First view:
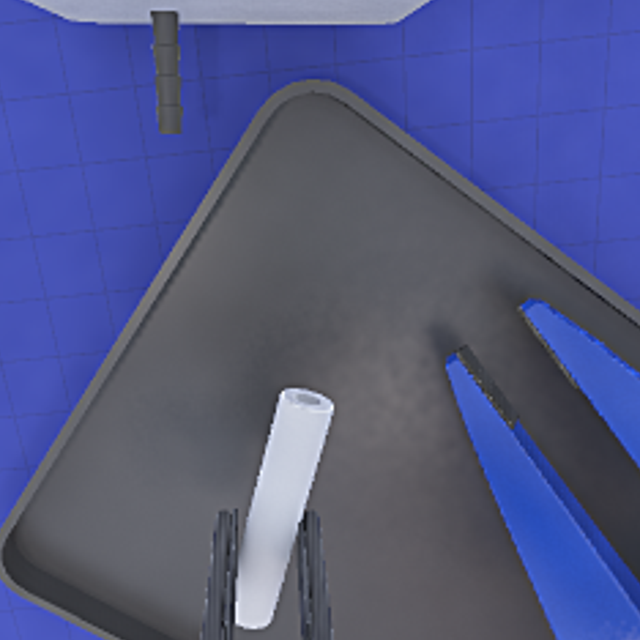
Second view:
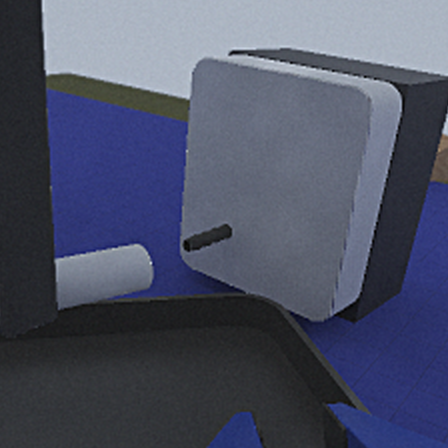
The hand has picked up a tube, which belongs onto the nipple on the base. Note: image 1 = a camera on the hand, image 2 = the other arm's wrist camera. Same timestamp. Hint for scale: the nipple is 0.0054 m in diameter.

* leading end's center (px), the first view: (307, 399)
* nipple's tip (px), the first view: (170, 134)
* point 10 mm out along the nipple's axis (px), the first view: (173, 186)
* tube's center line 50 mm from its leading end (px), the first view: (252, 597)
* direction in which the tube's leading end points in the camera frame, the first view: [0.24, -0.90, -0.37]
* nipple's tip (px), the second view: (187, 245)
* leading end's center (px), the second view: (141, 266)
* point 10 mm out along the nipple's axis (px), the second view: (166, 253)
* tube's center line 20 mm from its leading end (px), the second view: (65, 282)
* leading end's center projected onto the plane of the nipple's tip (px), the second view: (259, 222)
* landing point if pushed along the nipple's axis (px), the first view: (313, 138)
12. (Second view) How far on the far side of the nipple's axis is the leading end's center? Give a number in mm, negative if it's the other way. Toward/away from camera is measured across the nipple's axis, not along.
-32.0
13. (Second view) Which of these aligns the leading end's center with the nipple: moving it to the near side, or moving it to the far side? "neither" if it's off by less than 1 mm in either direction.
far side
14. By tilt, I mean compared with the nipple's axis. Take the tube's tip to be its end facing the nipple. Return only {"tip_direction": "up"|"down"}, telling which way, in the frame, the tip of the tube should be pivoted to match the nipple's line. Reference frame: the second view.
{"tip_direction": "up"}
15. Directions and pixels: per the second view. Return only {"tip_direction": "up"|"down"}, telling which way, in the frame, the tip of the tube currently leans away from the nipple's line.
{"tip_direction": "down"}
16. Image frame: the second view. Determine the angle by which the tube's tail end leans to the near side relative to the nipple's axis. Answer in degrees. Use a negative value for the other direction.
-11
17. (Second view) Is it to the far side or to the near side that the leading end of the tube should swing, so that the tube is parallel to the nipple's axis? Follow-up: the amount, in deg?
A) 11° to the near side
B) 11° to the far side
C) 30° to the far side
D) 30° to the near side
B
